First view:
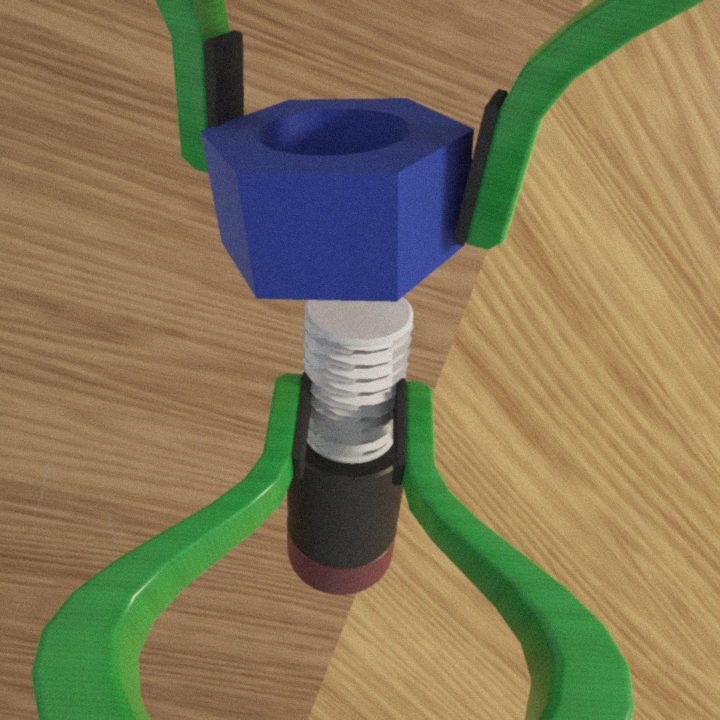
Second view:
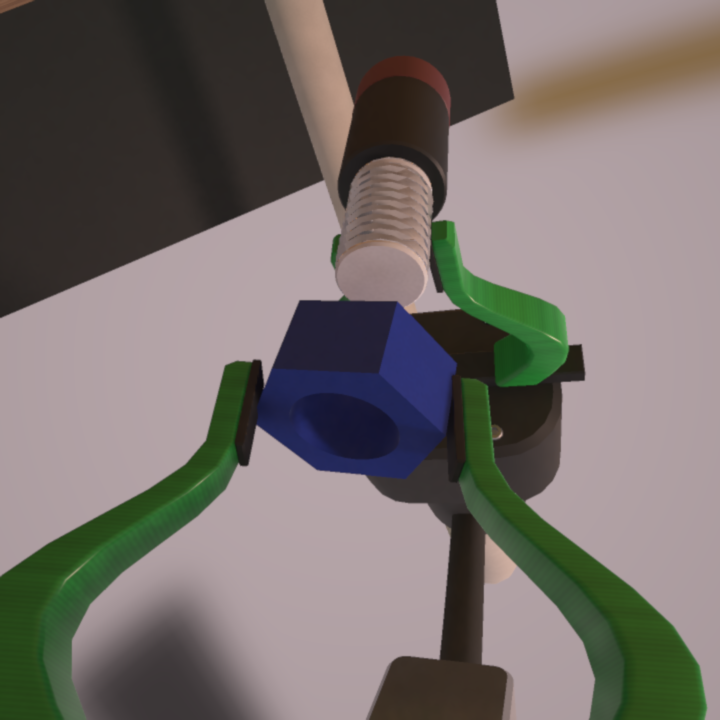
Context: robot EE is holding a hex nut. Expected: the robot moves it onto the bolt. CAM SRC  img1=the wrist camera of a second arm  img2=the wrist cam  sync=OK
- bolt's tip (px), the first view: (359, 307)
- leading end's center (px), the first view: (341, 245)
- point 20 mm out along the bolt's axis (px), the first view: (367, 201)
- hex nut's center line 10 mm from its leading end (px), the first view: (337, 181)
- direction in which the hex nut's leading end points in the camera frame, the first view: [0.04, 0.80, 0.60]
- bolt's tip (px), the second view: (380, 280)
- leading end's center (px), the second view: (363, 358)
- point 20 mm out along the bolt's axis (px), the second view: (371, 353)
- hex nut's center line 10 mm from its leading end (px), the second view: (352, 398)
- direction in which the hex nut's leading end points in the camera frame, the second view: [0.22, -0.75, 0.63]
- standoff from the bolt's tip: 15.5 mm
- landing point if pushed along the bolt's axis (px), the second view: (371, 303)
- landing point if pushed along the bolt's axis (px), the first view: (336, 327)

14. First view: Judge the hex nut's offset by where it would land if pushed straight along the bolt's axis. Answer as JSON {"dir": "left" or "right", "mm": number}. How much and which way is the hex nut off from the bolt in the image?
{"dir": "left", "mm": 3.6}

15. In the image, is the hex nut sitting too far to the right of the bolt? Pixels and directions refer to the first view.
No

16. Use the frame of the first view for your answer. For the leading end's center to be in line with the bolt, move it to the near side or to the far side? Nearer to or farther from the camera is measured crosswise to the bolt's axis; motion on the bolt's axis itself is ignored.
far side

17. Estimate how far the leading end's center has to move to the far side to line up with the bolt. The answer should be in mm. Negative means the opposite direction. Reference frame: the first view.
6.3

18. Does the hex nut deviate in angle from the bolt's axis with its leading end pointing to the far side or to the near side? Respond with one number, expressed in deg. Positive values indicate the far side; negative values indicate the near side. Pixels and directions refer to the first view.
-2

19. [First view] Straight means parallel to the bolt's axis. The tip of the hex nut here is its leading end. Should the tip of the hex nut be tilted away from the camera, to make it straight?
Yes

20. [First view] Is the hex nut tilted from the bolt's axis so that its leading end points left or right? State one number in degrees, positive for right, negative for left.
6

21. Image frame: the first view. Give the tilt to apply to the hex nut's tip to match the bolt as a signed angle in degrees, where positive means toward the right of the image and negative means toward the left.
-6°
